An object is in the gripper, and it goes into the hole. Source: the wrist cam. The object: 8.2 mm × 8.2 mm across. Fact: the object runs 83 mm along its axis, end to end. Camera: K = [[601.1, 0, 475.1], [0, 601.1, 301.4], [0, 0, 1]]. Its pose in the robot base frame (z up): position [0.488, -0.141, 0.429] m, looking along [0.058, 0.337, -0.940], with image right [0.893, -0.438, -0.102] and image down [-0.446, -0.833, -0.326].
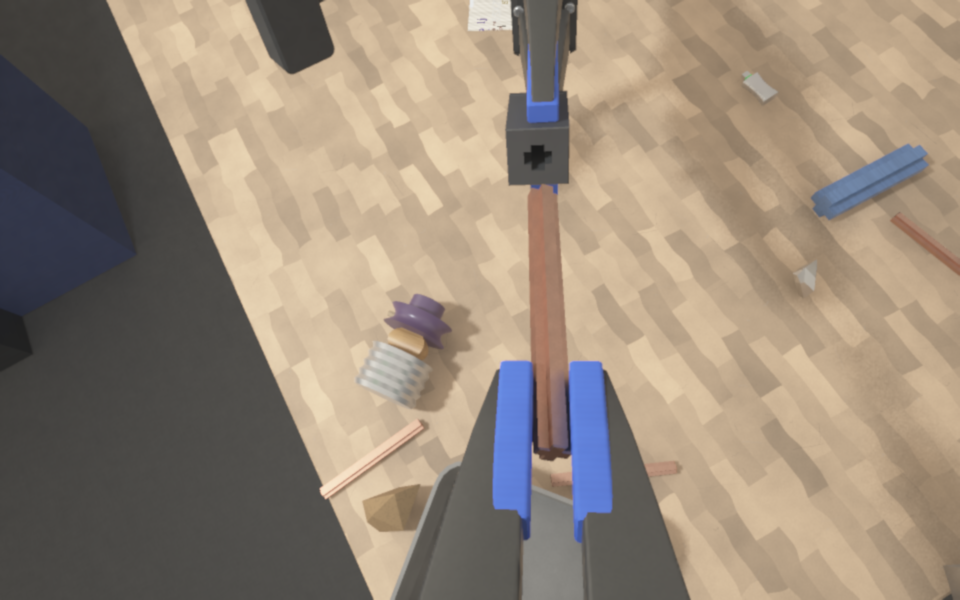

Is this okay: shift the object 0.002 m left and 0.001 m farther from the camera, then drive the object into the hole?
No. Swing the object's rear end 2 deg left and 12 deg closer to the camera, pivoting on its tip. Turn it 22 deg counterclockwise, as seen from its rear end. Then make that move, and guide it straight in.

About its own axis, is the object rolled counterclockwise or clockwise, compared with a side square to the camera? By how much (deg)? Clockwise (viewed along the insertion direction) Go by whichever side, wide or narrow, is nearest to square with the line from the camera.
clockwise, 23 deg

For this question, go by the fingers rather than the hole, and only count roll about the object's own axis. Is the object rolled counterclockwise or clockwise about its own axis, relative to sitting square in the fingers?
clockwise

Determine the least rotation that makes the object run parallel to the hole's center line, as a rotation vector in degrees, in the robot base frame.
[-11, 5, -2]

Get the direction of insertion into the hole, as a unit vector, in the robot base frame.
[0.41, 0.76, -0.51]

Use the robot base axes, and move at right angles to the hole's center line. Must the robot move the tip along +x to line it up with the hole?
no
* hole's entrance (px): [537, 157]
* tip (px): [542, 194]
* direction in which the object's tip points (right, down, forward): [0.04, -0.79, 0.61]
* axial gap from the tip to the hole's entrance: 0.025 m
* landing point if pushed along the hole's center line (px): [542, 155]
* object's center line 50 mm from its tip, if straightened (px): [541, 302]
